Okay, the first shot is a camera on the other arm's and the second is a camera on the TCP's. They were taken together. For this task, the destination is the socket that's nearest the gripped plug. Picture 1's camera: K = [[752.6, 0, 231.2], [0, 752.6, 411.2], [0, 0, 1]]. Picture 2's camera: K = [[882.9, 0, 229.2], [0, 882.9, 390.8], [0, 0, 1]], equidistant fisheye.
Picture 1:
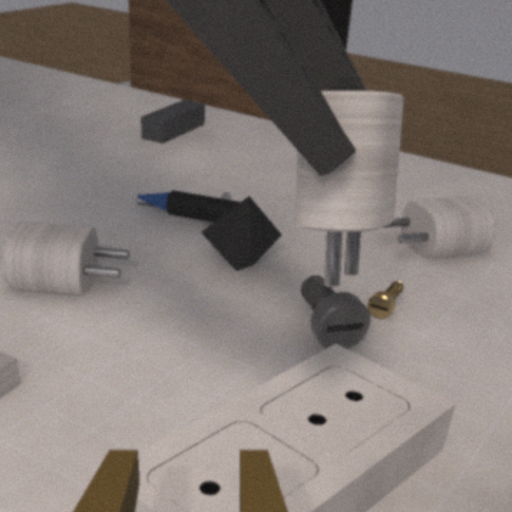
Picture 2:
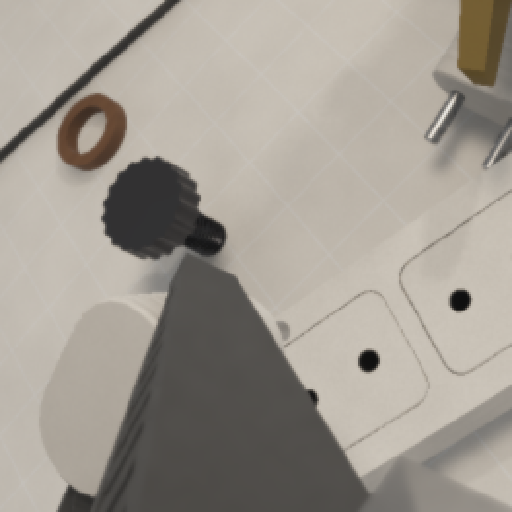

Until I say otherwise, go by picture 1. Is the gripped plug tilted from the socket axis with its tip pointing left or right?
right
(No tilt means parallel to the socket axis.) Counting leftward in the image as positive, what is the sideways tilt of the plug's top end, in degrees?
5°
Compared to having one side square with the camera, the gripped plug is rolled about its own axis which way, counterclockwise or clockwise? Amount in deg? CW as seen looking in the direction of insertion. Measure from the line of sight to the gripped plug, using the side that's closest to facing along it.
clockwise, 16 deg
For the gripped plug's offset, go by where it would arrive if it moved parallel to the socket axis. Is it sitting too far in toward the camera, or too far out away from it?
Too far out away from it
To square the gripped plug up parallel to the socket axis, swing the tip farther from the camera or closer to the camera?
farther
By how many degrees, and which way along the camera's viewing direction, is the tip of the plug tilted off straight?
15° toward the camera
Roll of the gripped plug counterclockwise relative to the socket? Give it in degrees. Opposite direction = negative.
+20
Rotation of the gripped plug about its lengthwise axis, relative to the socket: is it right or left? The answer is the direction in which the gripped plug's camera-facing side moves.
right
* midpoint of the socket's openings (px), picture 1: [336, 407]
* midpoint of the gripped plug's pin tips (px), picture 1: [342, 280]
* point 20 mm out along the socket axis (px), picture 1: [344, 354]
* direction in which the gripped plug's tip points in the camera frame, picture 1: [-0.01, 0.94, 0.35]
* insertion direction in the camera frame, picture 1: [-0.05, 0.80, 0.59]
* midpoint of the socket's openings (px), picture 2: [338, 380]
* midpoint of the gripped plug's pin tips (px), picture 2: [260, 367]
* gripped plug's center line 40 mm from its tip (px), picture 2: [136, 393]
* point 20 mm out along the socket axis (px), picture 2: [301, 367]
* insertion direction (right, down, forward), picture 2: [0.54, 0.15, 0.83]
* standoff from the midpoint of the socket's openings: 42.8 mm
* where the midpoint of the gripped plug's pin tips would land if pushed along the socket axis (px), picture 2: [347, 396]
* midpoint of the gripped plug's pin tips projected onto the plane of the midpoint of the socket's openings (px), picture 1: [323, 401]
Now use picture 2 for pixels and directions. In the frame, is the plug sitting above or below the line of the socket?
Below
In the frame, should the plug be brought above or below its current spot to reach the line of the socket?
Above
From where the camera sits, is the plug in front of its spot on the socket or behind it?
in front
